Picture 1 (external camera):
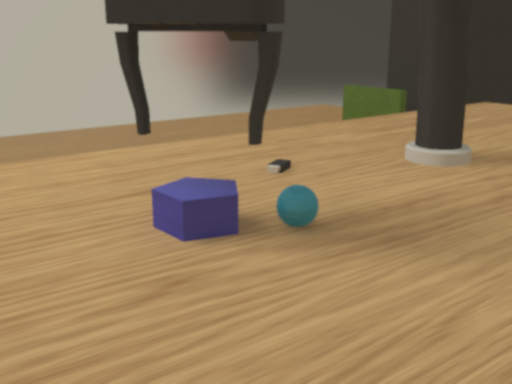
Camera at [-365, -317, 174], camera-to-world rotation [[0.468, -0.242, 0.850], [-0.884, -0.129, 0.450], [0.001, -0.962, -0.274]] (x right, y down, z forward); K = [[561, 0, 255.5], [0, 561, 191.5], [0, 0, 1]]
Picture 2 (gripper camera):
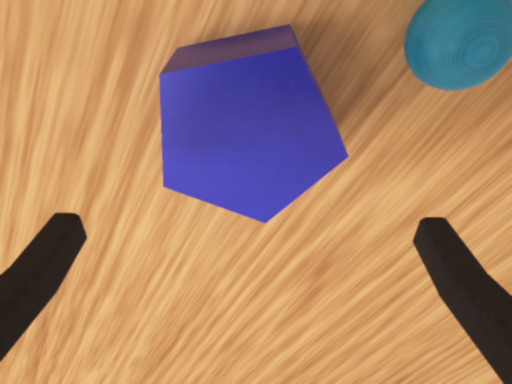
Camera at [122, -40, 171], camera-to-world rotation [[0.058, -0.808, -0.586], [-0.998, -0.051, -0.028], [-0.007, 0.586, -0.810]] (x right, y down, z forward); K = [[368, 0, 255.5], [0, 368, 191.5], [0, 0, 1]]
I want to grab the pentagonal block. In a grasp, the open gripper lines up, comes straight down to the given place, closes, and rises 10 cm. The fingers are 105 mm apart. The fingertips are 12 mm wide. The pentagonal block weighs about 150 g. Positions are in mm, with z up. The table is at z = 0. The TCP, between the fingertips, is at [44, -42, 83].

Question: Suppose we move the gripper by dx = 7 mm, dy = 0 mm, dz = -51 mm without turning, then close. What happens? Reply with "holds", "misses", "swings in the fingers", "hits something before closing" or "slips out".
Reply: holds

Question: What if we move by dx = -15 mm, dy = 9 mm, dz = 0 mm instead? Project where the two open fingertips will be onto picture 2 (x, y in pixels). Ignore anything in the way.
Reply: [66, 258] and [376, 262]

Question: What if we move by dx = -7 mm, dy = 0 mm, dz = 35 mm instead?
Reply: [34, 342] and [456, 347]
